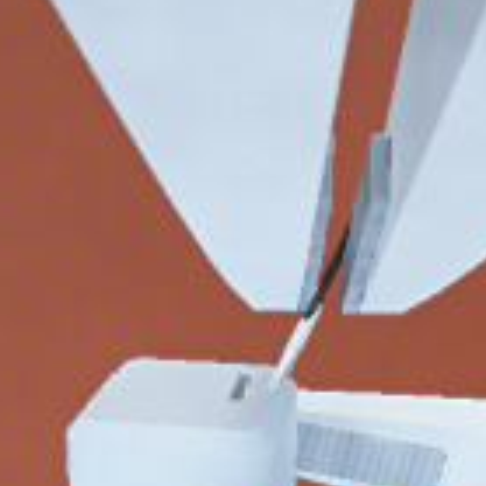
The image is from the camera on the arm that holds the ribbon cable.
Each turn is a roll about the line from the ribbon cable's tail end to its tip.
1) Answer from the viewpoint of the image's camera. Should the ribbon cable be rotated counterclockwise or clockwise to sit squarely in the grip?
counterclockwise
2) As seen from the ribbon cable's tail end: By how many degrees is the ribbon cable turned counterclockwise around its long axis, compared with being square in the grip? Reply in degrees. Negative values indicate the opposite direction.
-14
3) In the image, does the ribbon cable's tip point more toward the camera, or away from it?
away
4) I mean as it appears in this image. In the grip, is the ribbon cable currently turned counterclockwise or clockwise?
clockwise
